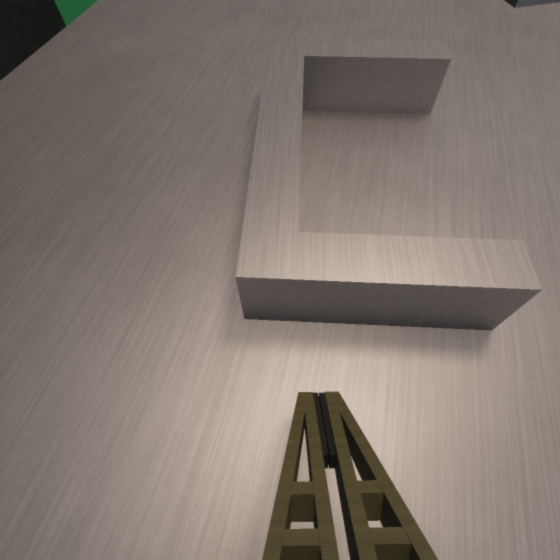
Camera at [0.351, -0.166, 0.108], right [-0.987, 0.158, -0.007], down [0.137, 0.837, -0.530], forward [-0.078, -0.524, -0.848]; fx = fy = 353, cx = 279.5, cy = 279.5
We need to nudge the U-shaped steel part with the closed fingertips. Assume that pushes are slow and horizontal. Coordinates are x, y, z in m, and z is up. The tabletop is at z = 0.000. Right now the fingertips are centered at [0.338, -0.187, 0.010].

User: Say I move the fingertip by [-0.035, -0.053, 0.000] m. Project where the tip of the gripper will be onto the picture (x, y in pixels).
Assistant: [381, 232]

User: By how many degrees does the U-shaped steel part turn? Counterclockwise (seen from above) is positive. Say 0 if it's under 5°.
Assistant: 10

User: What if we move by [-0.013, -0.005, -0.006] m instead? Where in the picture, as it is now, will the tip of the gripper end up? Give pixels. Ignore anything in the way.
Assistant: [355, 378]

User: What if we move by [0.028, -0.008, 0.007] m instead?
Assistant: [207, 379]

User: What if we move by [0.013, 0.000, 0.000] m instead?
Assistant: [269, 406]

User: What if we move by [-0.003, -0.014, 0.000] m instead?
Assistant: [318, 348]
